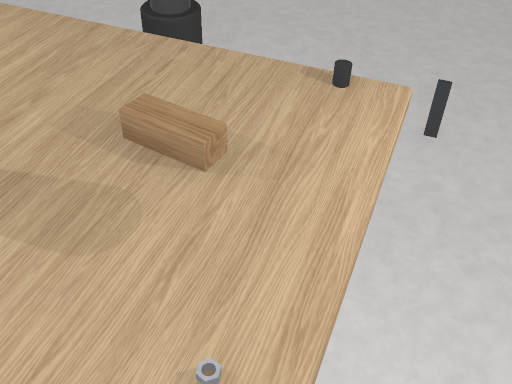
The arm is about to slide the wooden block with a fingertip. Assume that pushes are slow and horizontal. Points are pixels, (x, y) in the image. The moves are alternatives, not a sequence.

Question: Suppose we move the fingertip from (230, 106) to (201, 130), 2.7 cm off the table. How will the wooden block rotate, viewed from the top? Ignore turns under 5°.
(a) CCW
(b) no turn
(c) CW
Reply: c

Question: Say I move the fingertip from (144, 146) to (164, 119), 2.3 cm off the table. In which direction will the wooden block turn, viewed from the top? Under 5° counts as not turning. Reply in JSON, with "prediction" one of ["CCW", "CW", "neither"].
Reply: {"prediction": "CW"}

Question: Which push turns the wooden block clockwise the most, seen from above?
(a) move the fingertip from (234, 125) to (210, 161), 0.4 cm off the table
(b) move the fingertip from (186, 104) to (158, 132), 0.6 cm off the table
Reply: (a)

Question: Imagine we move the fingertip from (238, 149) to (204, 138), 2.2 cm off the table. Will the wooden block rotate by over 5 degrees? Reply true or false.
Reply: false
